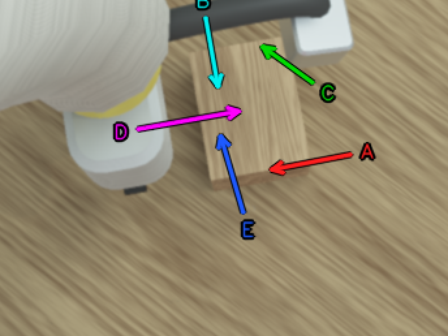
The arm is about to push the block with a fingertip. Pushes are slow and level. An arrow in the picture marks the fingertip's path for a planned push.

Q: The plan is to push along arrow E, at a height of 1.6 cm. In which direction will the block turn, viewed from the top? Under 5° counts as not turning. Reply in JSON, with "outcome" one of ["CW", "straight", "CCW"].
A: {"outcome": "CW"}
